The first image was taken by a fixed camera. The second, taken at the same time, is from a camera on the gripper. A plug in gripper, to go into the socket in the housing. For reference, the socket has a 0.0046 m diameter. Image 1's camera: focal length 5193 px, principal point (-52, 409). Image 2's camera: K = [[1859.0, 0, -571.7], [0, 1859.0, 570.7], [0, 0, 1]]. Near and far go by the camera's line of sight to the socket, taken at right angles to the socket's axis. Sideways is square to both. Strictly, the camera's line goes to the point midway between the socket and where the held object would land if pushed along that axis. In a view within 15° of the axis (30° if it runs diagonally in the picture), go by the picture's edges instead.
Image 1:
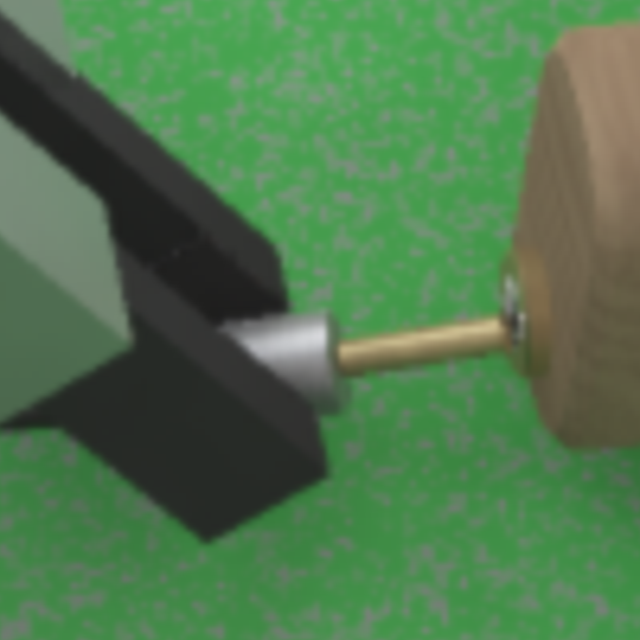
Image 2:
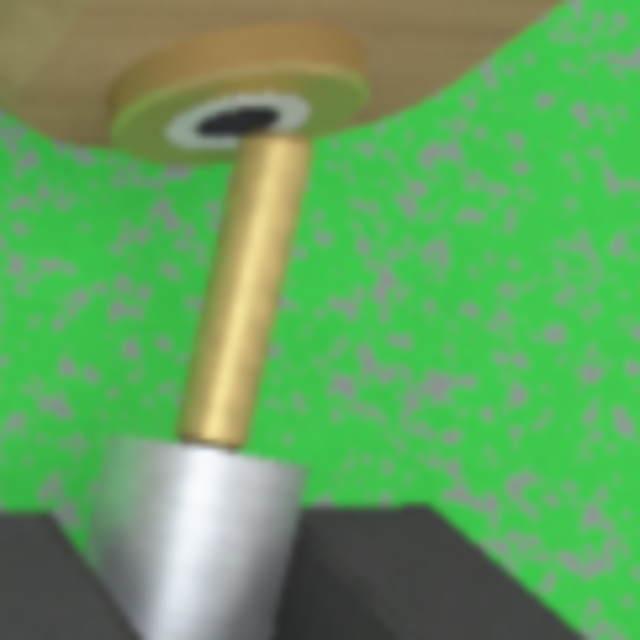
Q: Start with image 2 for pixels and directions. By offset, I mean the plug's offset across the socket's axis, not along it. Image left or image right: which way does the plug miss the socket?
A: Image right

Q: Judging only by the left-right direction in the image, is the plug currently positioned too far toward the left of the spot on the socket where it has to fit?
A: No

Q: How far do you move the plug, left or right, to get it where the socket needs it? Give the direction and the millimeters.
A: 2.0 mm left

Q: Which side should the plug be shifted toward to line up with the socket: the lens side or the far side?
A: the lens side

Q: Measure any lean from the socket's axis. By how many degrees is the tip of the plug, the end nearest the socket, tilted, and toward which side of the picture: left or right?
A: 17.3° to the right

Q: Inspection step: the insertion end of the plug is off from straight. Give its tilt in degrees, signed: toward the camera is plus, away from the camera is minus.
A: 12.4°

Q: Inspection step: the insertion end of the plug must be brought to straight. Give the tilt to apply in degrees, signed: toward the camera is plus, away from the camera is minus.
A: -12.4°

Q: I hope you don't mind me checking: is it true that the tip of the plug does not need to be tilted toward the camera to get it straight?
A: Yes
